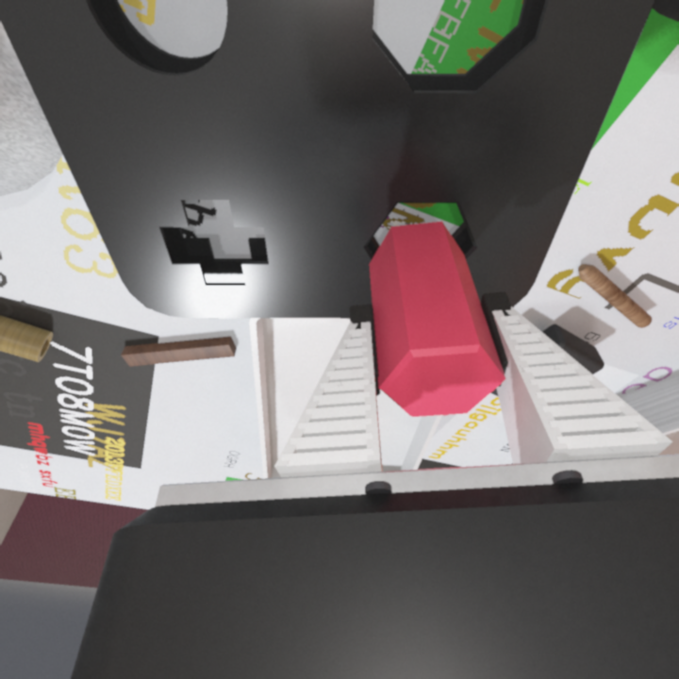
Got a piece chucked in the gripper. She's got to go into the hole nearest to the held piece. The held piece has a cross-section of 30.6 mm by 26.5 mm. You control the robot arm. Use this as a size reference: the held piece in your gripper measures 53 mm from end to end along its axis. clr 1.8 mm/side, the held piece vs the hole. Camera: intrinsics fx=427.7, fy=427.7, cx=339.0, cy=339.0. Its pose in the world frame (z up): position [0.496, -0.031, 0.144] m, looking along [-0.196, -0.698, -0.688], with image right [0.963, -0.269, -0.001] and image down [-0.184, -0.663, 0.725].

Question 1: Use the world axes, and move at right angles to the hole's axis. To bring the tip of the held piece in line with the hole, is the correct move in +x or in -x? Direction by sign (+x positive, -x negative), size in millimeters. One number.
2.1
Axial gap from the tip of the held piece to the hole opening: 1.3 mm
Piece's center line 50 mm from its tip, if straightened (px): (440, 377)

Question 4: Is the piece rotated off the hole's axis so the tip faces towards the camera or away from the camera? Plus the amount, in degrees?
0.0°

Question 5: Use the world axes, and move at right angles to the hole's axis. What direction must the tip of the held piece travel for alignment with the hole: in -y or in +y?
+y

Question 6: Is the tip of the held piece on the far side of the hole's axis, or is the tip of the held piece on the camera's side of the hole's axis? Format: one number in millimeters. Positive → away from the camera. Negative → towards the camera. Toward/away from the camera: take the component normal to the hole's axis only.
2.5

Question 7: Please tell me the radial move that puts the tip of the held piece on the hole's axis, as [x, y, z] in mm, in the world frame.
[2.1, 2.6, 0.0]

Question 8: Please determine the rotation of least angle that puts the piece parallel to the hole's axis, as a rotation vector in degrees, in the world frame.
[0, 0, 0]
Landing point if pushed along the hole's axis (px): (415, 255)

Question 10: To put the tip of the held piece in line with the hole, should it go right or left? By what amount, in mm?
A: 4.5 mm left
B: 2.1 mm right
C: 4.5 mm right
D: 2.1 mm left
B

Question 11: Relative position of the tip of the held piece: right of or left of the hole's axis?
Left

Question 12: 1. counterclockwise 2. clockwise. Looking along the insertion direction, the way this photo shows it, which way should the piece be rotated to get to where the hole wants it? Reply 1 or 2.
2

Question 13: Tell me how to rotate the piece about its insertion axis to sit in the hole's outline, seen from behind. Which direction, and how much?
Clockwise, 7.1 degrees

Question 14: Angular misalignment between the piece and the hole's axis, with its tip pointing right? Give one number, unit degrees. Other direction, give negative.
0.0
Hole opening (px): (420, 247)
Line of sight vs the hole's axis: 35.7°
